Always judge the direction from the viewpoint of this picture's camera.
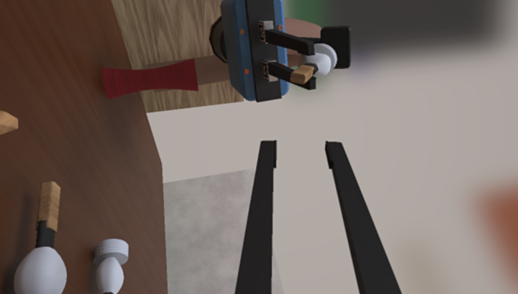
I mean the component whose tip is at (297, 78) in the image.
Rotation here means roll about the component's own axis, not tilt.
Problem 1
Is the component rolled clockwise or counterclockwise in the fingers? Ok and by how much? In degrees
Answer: Clockwise, 10 degrees
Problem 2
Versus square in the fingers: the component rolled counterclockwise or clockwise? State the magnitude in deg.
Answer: Clockwise, 10 degrees
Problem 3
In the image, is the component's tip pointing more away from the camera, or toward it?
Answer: Toward
